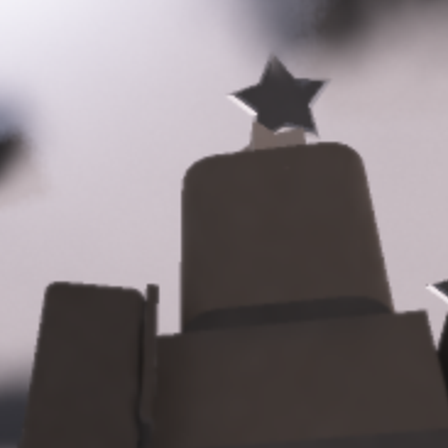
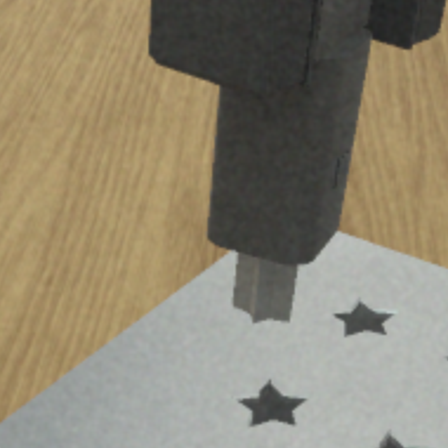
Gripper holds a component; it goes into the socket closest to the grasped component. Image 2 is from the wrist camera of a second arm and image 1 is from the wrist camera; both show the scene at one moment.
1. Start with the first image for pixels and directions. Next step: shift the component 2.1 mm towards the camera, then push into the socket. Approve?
Not yet. That move goes the wrong way. Tilt the component's tail end 8° left, pivoting on its tip. Roll it 14° clockwise, as seen from its tail end. Move the component 2.1 mm away from the camera. Then slide it straight in.
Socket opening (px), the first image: (280, 103)
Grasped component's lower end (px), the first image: (270, 153)
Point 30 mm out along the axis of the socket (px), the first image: (260, 201)
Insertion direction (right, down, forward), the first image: [0.21, -0.54, 0.81]
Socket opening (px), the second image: (272, 404)
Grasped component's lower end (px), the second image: (264, 310)
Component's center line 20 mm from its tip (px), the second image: (278, 202)
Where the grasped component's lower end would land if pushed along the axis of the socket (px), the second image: (263, 400)
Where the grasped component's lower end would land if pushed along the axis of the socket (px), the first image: (282, 90)
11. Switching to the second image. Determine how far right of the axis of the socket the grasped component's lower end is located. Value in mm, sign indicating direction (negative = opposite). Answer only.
-1.7
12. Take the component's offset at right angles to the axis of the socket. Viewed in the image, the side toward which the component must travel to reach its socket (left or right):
Right
